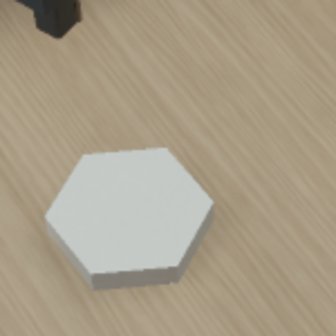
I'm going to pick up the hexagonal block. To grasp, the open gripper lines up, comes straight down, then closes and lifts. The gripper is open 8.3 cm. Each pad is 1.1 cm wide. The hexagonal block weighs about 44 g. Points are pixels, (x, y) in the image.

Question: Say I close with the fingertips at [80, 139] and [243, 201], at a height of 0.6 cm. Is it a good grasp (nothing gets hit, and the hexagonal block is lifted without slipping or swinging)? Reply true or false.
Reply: false
